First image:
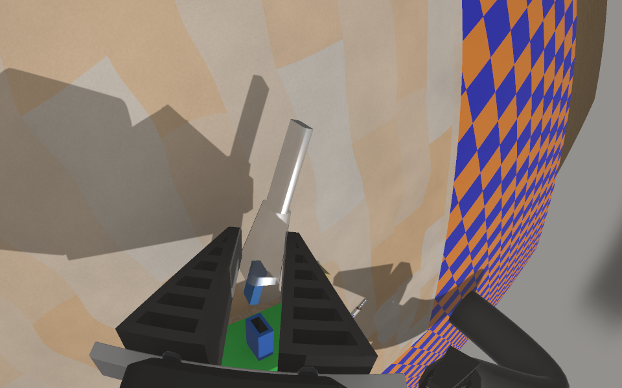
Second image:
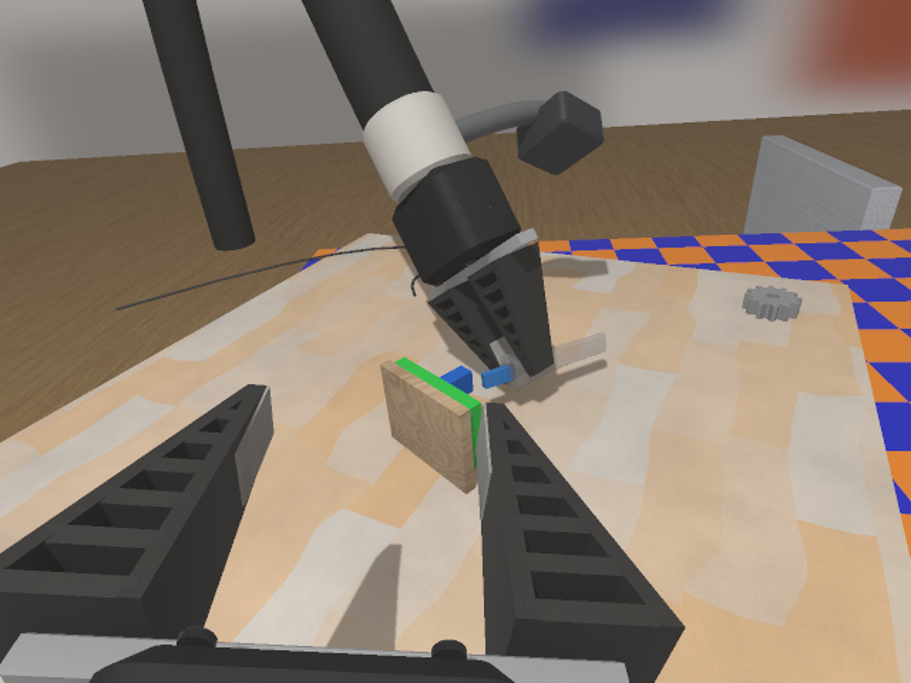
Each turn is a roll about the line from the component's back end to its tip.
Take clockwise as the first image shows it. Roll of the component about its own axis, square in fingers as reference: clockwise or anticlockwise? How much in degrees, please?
anticlockwise, 28°
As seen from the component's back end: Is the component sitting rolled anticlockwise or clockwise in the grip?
anticlockwise
